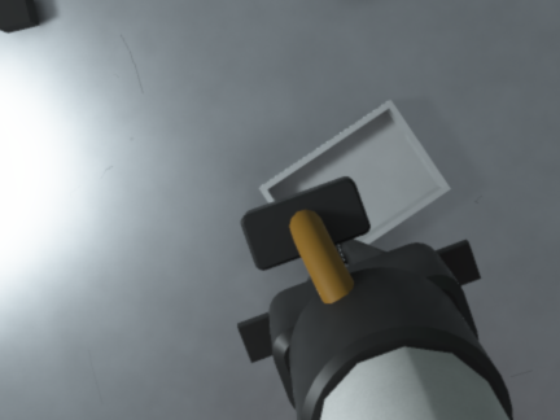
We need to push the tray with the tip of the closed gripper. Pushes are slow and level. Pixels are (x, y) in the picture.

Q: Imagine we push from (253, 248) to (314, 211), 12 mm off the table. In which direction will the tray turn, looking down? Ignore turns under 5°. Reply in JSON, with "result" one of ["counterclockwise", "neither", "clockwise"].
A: {"result": "neither"}
